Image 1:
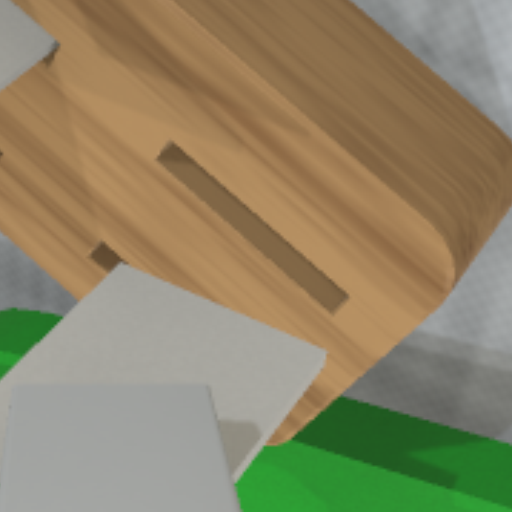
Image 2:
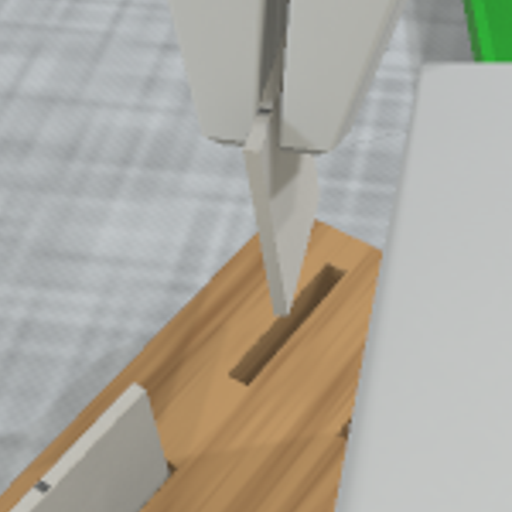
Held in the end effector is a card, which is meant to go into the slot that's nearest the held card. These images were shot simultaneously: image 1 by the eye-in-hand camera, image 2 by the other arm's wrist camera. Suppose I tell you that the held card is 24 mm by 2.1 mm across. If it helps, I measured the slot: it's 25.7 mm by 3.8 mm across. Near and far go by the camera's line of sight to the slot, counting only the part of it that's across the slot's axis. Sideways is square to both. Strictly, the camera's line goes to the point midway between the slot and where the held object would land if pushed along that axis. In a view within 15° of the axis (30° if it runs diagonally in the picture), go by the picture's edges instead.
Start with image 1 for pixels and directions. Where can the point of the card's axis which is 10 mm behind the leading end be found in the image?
(172, 365)
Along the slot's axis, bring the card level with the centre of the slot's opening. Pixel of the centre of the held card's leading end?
(275, 249)
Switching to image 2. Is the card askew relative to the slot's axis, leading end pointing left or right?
right
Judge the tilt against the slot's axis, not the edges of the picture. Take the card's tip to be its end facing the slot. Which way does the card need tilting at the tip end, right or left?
Left
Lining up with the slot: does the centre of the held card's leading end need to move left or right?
left
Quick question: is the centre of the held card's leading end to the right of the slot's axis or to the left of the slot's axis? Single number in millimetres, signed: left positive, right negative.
-2
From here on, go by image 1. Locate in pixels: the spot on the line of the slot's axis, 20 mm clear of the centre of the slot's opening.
(154, 331)
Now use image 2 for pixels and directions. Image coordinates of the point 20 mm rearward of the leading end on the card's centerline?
(282, 155)
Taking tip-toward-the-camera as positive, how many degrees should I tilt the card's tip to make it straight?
-1.6 degrees
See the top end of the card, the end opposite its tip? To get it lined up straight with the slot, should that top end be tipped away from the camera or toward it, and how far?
Toward the camera, 1.6 degrees.
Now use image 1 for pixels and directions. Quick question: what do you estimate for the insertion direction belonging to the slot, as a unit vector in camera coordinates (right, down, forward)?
[0.56, -0.57, 0.61]
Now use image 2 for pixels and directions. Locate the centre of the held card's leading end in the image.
(298, 254)
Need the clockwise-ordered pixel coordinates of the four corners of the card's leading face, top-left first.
(306, 196), (320, 197), (288, 317), (274, 316)
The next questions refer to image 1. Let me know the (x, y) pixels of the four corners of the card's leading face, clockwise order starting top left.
(121, 261), (328, 349), (324, 365), (120, 276)
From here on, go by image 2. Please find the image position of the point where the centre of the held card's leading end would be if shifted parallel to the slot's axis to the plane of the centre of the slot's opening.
(303, 305)
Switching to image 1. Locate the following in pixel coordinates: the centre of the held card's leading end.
(220, 311)
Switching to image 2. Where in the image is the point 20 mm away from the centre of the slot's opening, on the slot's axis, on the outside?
(279, 233)
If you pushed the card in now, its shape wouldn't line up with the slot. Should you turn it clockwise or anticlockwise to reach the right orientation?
Turn it clockwise.
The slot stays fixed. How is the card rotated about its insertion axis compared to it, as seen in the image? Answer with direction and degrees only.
counterclockwise 24.6 degrees
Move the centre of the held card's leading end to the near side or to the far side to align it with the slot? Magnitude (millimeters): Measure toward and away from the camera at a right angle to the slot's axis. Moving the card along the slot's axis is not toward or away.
near side, 3 mm
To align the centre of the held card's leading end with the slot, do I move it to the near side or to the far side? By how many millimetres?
near side, 3 mm
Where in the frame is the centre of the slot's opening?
(289, 320)
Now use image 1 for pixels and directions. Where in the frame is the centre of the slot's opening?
(249, 227)
